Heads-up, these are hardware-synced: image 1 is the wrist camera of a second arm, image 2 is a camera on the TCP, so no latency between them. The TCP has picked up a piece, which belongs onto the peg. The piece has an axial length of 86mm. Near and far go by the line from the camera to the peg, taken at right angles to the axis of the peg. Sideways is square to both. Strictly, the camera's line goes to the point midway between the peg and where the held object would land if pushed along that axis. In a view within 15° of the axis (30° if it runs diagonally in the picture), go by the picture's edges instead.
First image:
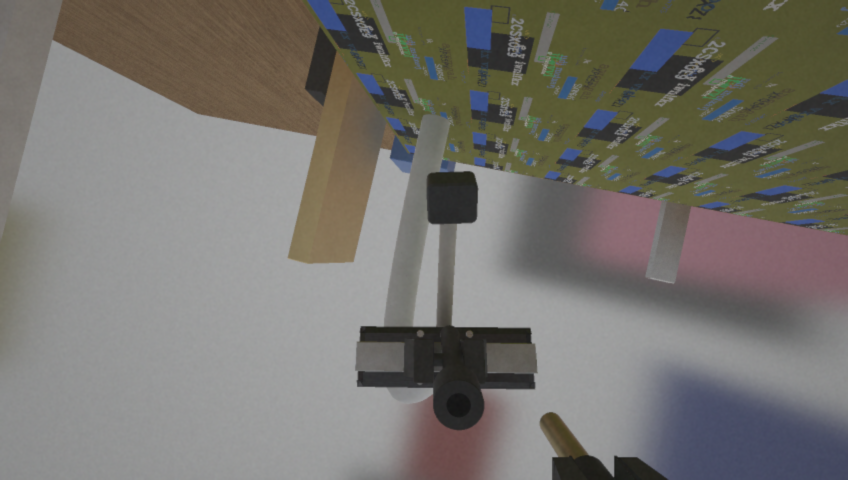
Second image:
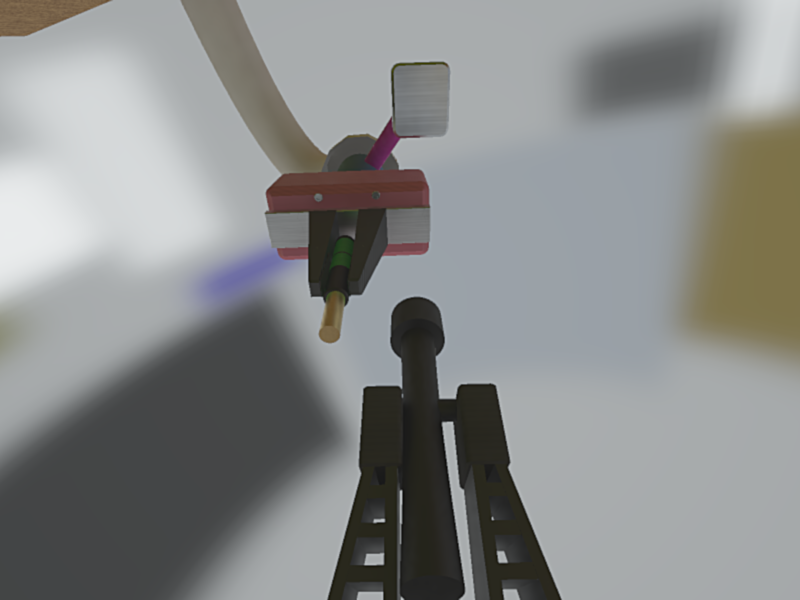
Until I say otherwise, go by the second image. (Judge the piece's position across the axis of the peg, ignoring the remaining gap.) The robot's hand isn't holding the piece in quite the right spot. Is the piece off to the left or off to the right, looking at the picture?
It's off to the right.

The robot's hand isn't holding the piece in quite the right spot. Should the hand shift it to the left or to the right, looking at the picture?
It should shift it to the left.

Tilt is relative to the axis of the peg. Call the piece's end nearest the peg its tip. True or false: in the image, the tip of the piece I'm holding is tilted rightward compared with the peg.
True

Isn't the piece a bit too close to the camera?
Yes
